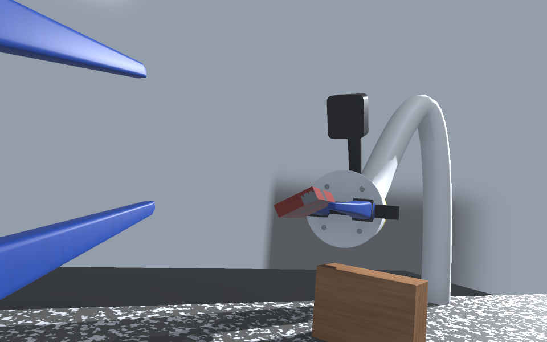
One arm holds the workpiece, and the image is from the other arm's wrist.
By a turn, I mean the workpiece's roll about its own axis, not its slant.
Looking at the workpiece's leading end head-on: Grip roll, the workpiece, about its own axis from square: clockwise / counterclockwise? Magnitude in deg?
Counterclockwise, 29°
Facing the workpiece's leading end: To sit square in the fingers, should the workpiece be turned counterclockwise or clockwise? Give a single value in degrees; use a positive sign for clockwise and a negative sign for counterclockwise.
29
